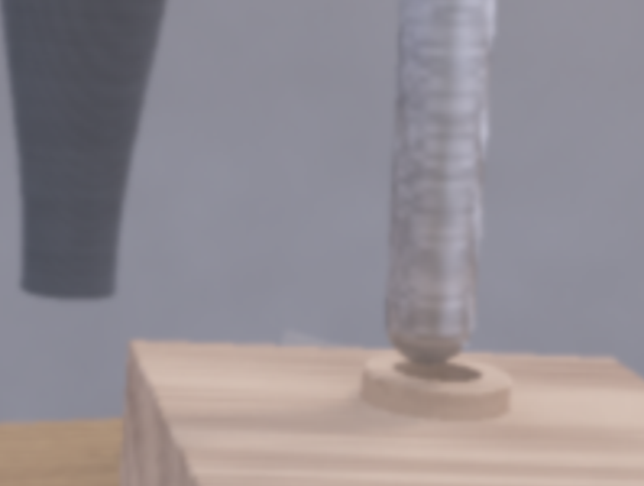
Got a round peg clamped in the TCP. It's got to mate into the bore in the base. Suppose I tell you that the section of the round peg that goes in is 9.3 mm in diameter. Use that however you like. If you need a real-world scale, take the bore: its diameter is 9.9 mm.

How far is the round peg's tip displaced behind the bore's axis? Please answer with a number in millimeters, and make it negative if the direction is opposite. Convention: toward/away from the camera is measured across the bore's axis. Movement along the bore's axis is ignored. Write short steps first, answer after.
Leading end at (427, 363), bore at (437, 370)
Gap along the axis ≈ 2.2 mm
Pushed straight in, it lands at (424, 383)
Its miss has a component of 14.0 px toward the viewer
Scale that way ≈ 2.1 px/mm
Offset = 14.0 / 2.1 = 6.7 mm
Answer: -6.7
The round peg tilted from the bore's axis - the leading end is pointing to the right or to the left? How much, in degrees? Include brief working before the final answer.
Leading end at (427, 363)
30 mm back along its center line: (443, 72)
If it were straight, that would be at (458, 72)
The difference has a component of 14.5 px to the left
At about 10.02 px/mm, that's 14.5 / 10.02 = 1.4 mm
Its top leans asin(1.4 / 30) = 3° that way, so its leading end points to the right
Answer: 3° right
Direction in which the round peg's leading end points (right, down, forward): [-0.02, 0.95, 0.32]
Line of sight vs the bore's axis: 77°
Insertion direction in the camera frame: [-0.07, 0.95, 0.29]
